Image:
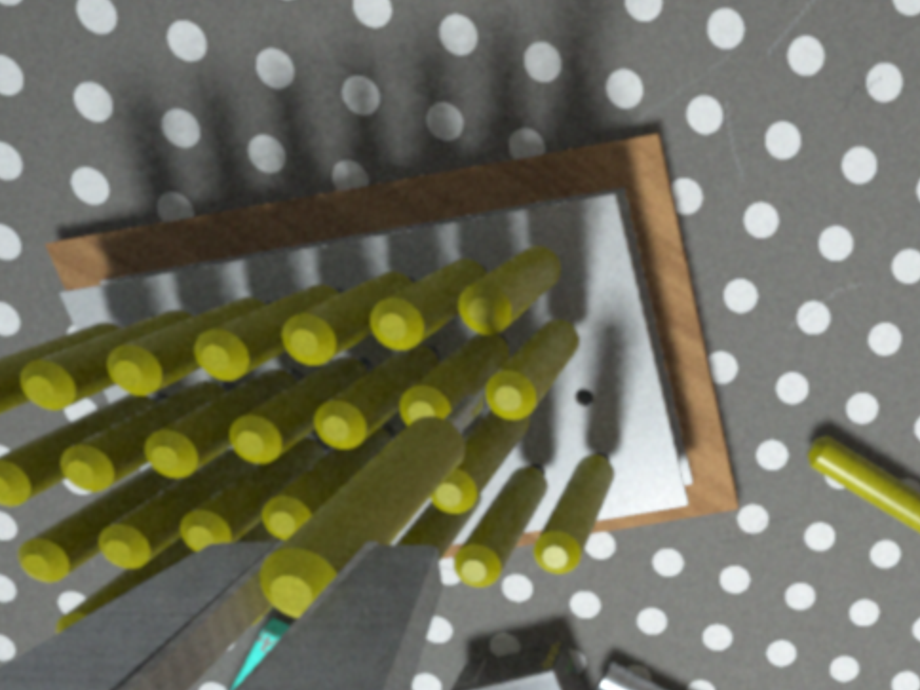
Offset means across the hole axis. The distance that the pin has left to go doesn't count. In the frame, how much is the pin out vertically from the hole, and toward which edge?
16 mm, toward the top edge
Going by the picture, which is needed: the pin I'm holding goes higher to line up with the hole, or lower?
lower
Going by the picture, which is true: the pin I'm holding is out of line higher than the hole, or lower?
higher
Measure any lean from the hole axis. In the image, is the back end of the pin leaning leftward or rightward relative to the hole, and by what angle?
Leftward, 2°
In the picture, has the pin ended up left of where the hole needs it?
Yes
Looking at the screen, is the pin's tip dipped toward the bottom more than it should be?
No
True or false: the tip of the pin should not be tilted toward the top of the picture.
True
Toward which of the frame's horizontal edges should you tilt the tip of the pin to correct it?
Toward the bottom edge
